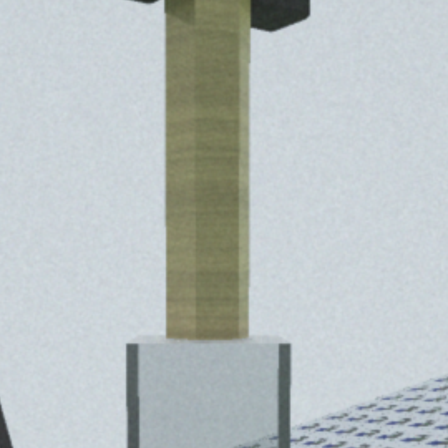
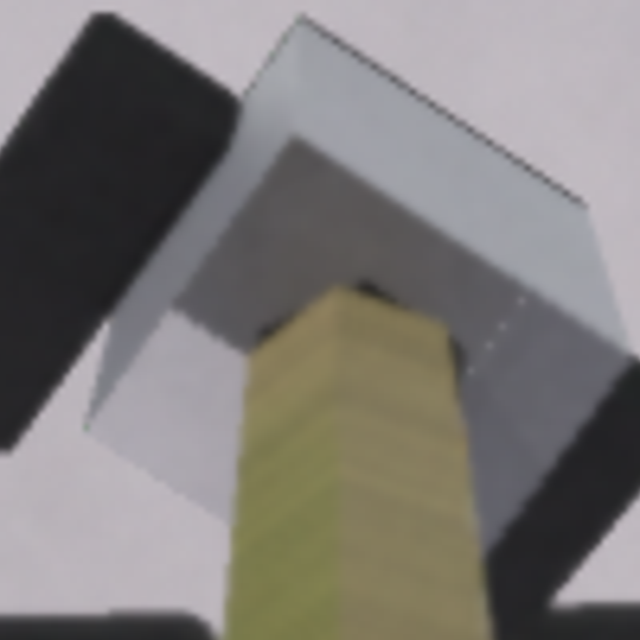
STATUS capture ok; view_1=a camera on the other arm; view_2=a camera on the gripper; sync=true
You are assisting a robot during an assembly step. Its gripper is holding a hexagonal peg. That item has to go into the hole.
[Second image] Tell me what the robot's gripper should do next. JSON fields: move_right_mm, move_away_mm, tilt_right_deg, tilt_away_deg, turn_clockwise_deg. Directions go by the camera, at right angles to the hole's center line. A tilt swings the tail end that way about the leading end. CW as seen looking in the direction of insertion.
{"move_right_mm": 0.0, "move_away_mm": 0.1, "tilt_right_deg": 0, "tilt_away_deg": 0, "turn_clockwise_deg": 14}
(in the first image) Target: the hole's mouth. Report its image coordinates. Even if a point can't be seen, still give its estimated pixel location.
[208, 338]
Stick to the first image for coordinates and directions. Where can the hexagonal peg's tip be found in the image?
[208, 337]
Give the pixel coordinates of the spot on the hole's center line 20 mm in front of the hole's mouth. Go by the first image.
[208, 178]
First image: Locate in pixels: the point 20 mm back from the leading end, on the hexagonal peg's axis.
[208, 177]
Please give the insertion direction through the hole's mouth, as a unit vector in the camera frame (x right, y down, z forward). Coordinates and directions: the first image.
[0.00, 1.00, 0.08]
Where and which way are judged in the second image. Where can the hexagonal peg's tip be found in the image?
[356, 394]
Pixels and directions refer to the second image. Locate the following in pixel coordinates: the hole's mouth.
[357, 394]
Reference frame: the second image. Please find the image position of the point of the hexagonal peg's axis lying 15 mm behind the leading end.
[358, 497]
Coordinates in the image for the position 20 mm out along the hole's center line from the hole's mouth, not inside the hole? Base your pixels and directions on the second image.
[360, 537]
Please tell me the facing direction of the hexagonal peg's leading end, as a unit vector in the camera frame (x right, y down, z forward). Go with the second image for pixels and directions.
[0.02, -0.26, 0.97]
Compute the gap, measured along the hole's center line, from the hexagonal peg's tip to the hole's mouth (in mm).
0 mm
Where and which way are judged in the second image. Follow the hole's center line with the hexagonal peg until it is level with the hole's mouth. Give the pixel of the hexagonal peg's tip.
[356, 393]
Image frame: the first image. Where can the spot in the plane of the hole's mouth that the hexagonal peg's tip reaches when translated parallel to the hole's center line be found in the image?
[208, 338]
